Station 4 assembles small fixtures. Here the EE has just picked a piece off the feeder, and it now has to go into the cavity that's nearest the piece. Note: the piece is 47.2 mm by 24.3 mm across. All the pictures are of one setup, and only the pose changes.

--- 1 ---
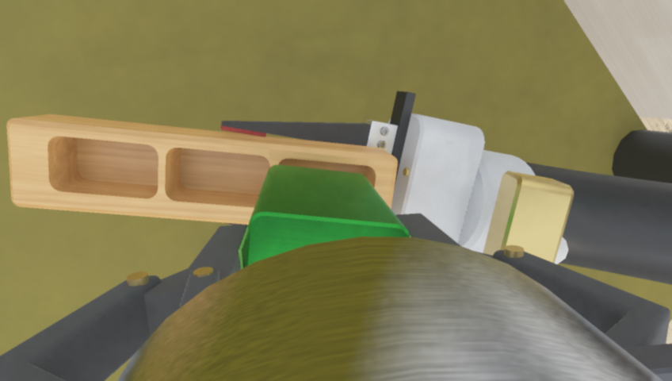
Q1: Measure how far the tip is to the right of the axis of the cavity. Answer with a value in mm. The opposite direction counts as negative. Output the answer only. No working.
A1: -5.1

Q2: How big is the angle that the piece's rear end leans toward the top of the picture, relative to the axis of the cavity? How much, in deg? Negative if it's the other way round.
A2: 0.4

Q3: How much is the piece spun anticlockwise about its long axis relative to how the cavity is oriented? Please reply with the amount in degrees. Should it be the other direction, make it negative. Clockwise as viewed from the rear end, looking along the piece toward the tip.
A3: -0.8

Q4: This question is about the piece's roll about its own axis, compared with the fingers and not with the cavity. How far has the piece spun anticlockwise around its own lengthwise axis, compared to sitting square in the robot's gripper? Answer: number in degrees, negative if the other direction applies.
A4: -9.4

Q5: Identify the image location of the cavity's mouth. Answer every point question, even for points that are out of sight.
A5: (325, 188)

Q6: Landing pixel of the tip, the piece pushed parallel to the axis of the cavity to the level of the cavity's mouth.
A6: (315, 188)

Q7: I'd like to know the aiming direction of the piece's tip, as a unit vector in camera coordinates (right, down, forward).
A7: [-0.09, -0.23, 0.97]

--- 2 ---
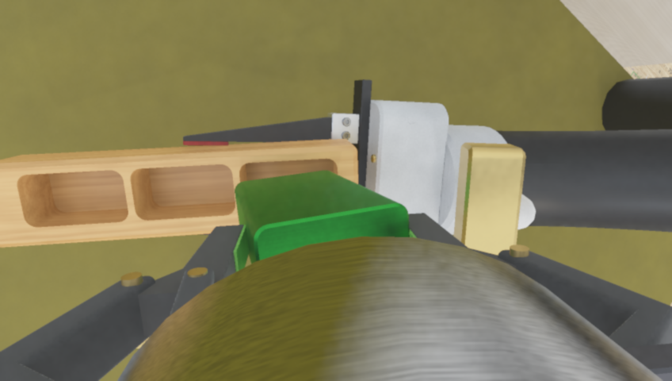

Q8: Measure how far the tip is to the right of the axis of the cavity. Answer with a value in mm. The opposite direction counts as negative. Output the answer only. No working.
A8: -0.8

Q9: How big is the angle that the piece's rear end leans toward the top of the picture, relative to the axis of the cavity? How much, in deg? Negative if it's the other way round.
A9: 2.8

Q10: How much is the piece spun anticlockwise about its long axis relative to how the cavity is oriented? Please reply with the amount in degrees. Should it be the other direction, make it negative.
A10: 2.5

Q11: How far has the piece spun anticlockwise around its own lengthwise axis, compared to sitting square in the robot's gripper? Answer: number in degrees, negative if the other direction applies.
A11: 2.8

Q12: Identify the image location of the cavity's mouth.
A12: (289, 186)

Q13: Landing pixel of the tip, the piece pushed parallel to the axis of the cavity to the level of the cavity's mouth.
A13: (288, 192)

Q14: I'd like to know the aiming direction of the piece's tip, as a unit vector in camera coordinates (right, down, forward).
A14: [-0.29, -0.17, 0.94]

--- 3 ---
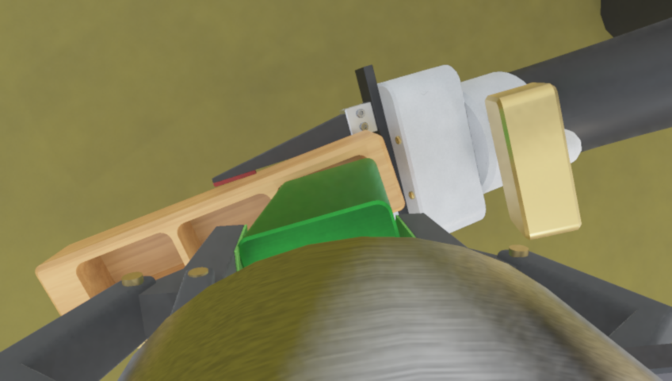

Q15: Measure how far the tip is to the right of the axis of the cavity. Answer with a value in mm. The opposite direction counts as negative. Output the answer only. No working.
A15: 0.8

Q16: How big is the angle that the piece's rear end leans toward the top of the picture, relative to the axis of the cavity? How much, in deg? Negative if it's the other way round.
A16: -0.6

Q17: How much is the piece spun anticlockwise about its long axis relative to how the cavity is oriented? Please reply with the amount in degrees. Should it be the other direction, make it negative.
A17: -3.4

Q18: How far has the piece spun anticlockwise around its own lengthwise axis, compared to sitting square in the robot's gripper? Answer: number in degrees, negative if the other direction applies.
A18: 14.7

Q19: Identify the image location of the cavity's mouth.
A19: (329, 193)

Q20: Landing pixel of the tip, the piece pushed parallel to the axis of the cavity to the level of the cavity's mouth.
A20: (330, 188)

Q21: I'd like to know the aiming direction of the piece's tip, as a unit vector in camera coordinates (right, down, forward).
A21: [0.04, -0.23, 0.97]

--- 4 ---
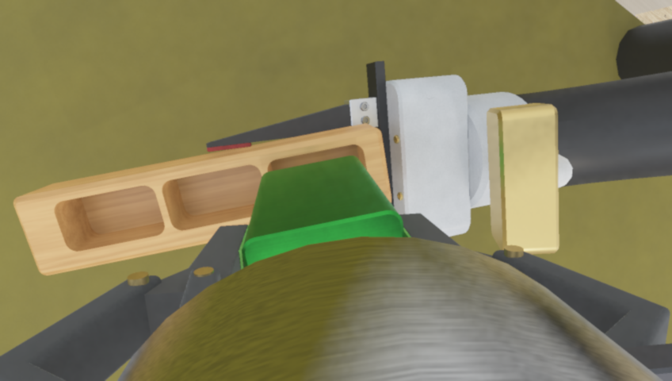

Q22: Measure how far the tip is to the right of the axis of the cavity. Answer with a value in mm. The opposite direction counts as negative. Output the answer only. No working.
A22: -3.0

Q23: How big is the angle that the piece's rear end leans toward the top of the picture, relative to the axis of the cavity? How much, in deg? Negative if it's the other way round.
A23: -3.1

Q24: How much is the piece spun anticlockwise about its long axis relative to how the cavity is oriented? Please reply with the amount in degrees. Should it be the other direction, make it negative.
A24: 0.1

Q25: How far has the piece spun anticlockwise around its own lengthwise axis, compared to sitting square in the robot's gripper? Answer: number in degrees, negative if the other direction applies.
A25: 8.1

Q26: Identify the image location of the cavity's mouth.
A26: (319, 177)

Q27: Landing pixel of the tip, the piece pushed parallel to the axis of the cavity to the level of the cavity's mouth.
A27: (313, 181)

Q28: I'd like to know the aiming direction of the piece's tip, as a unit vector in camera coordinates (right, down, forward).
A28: [-0.10, -0.28, 0.95]

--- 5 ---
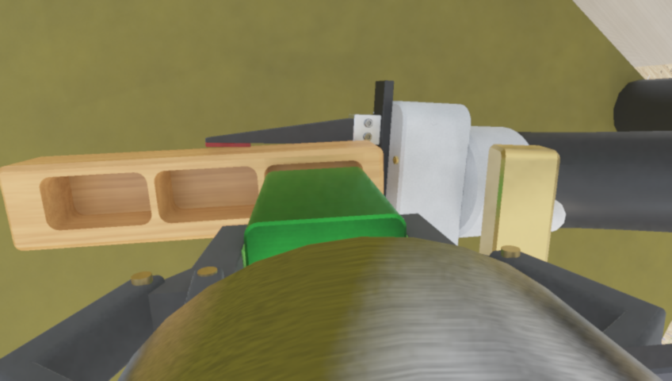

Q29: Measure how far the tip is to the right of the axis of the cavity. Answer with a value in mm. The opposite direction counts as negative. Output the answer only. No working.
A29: 0.0

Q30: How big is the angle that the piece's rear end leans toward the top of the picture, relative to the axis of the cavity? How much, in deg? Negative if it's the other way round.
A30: 0.0

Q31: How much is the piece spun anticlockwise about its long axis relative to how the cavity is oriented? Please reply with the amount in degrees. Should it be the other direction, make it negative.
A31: 0.0

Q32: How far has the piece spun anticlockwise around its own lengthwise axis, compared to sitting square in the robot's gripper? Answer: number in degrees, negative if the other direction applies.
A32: 0.0

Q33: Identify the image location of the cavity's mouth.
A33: (315, 188)

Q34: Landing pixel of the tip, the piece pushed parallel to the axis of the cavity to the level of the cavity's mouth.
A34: (315, 188)

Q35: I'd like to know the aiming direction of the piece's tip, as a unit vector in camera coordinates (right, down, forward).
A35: [-0.09, -0.23, 0.97]

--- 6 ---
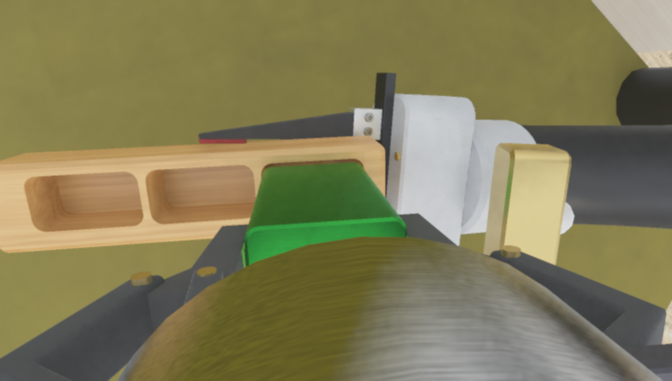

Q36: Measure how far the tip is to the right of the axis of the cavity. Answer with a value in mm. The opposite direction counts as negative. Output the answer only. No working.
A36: -0.1

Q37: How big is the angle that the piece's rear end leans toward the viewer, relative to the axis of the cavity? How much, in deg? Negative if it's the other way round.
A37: 0.1

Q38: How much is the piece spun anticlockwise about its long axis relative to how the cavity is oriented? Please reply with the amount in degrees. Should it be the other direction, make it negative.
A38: 0.0

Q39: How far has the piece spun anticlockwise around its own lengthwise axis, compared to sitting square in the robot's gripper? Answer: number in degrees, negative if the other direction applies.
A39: 0.0

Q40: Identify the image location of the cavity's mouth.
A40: (314, 187)

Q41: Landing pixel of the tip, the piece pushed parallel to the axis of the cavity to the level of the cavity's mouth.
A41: (313, 187)

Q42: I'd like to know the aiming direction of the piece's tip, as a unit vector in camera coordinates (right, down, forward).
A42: [-0.10, -0.27, 0.96]

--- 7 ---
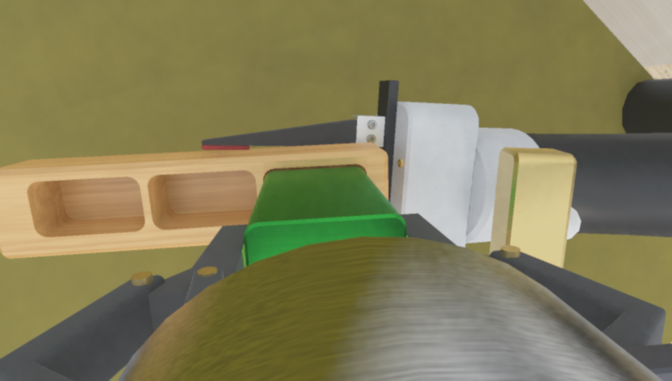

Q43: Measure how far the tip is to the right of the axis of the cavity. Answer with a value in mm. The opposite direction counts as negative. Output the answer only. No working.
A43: -0.2

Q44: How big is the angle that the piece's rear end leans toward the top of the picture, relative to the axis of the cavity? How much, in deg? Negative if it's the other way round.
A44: 0.0

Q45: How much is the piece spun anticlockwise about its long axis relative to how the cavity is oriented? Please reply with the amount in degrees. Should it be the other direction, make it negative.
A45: 0.0

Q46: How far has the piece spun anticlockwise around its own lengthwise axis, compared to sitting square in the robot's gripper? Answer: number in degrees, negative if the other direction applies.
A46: 0.0

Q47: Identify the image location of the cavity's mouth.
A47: (316, 193)

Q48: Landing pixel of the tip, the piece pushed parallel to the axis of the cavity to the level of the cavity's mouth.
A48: (315, 193)

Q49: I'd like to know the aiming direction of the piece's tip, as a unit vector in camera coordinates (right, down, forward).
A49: [-0.09, -0.23, 0.97]

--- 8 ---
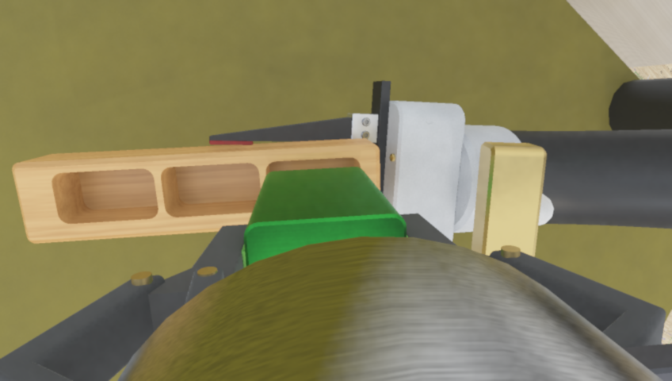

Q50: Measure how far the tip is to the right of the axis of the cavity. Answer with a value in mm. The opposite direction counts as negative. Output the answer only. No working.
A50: 0.0

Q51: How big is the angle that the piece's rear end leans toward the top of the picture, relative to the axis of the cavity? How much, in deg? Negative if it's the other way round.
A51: 0.0

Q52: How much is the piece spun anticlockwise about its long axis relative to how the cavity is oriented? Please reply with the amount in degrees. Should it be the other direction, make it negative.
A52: 0.0

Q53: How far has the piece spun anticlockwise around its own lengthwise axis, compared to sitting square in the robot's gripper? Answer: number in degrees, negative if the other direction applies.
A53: 0.0

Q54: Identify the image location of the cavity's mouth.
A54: (314, 184)

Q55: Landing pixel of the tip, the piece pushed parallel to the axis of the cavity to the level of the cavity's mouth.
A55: (314, 184)

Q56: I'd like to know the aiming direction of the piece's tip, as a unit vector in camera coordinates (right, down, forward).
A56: [-0.09, -0.23, 0.97]
